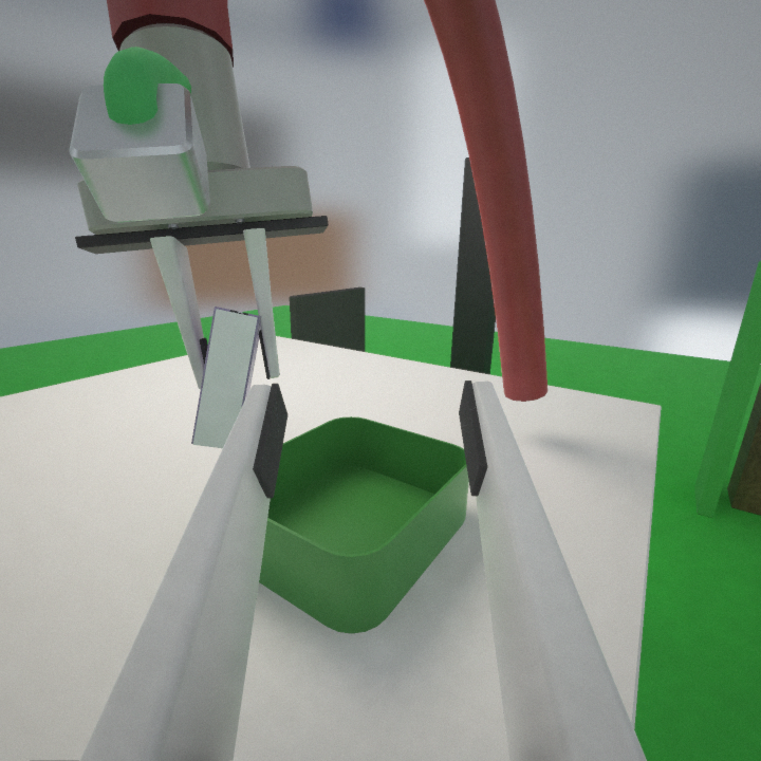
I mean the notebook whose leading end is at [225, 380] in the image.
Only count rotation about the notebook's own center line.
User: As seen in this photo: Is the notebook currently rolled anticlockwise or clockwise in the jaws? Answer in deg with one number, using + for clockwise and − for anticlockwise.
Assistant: 20

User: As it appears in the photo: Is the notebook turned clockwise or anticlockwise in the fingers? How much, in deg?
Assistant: clockwise, 20°

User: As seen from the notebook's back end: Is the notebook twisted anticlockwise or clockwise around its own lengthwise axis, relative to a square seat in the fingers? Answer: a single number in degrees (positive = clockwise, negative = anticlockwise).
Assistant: -20
